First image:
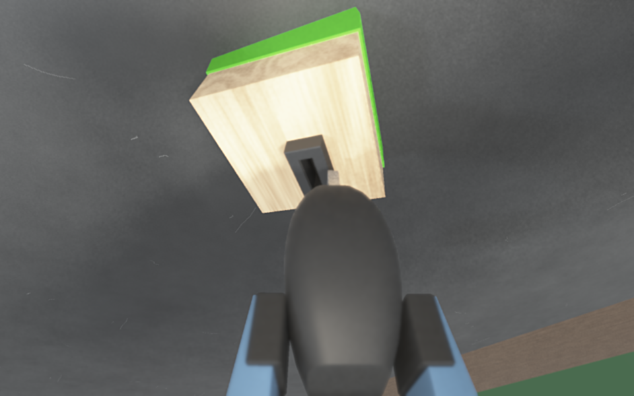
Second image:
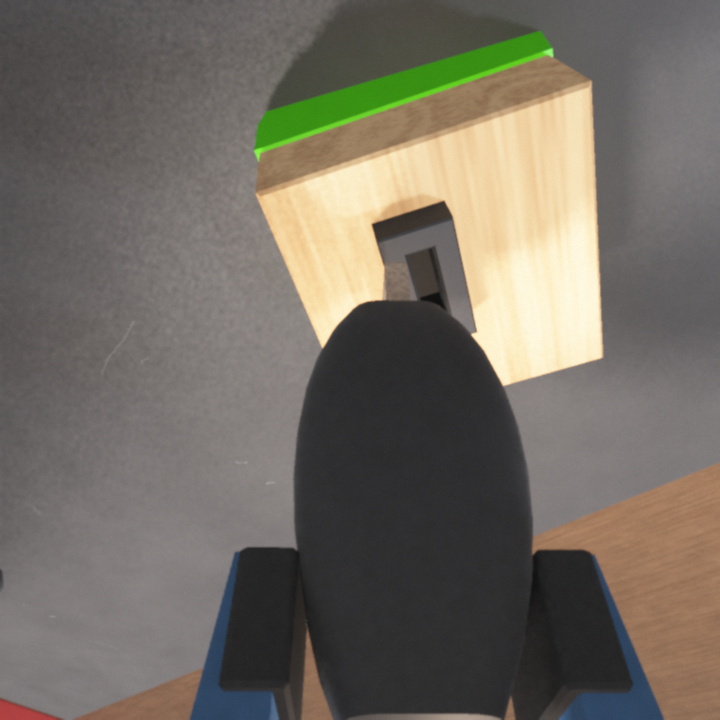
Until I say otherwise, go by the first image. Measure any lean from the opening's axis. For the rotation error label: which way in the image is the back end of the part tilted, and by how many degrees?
Right, 5°

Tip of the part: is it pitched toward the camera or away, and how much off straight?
Away, 10°

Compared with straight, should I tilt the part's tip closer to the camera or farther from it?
Closer to the camera.

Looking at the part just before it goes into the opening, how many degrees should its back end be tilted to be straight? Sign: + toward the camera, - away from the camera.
-10°

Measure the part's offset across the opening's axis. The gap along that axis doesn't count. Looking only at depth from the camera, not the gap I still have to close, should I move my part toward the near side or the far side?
Toward the near side.

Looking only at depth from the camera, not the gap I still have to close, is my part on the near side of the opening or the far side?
It's on the far side.

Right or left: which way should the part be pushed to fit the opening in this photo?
It should be pushed to the left.

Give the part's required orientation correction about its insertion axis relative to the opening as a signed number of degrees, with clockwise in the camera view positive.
-17°

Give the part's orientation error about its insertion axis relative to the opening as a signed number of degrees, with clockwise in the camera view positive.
17°
